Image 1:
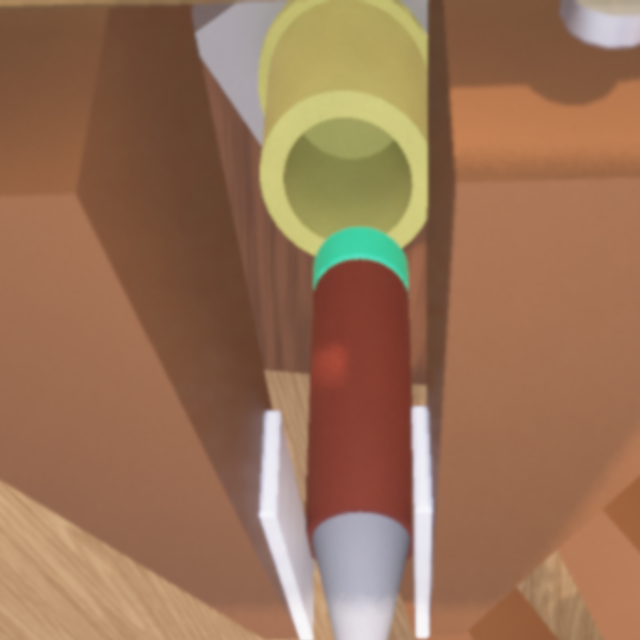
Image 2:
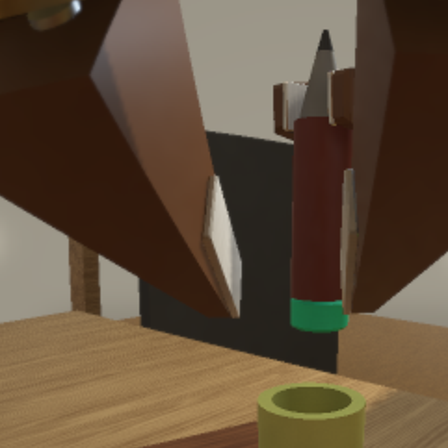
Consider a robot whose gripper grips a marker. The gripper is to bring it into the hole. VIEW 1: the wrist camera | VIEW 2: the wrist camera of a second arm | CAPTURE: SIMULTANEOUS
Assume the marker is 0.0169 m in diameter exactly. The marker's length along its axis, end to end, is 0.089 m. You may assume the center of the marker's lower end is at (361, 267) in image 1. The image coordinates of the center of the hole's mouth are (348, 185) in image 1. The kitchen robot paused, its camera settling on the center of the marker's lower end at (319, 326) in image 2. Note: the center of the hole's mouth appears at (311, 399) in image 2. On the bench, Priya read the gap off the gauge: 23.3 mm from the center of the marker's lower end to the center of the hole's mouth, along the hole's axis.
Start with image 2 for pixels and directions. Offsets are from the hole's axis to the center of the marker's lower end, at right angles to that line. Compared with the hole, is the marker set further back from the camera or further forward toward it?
Further forward
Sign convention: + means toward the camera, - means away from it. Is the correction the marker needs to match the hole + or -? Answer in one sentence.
The correction is -.
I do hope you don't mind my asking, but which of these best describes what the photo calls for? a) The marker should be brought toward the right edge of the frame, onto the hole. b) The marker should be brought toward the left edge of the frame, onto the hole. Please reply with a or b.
b
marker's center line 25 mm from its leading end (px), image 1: (361, 368)
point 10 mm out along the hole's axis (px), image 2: (312, 368)
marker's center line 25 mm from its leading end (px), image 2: (321, 241)
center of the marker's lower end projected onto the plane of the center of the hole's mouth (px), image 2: (317, 401)
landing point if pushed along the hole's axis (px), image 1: (360, 184)
